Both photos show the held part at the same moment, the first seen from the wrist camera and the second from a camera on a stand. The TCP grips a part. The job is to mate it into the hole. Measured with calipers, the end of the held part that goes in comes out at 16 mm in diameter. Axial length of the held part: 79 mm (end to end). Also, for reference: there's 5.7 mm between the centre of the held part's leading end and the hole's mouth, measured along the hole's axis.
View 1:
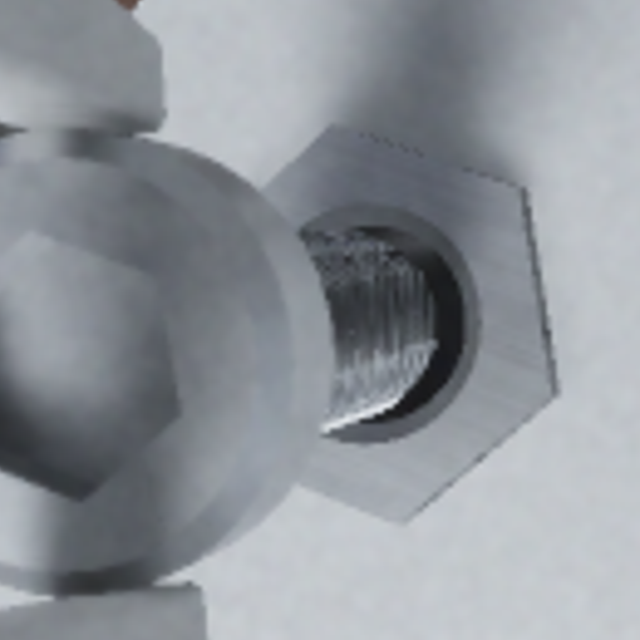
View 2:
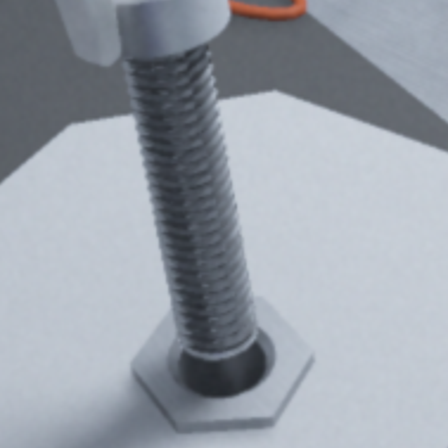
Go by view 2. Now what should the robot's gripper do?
Swing the part's back end 3° right and 8° closer to the camera, pivoting on its leading end. Then slide it straight in.
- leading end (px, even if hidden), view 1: [347, 325]
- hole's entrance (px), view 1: [364, 324]
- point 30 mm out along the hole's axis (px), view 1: [241, 312]
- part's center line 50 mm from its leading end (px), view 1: [199, 346]
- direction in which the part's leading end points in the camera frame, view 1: [0.26, -0.12, 0.96]
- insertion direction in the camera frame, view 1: [0.38, -0.06, 0.92]
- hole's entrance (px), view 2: [221, 356]
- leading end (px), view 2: [218, 334]
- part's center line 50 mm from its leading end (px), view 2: [175, 109]
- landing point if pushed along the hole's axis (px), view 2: [220, 355]
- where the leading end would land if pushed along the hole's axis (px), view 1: [368, 327]
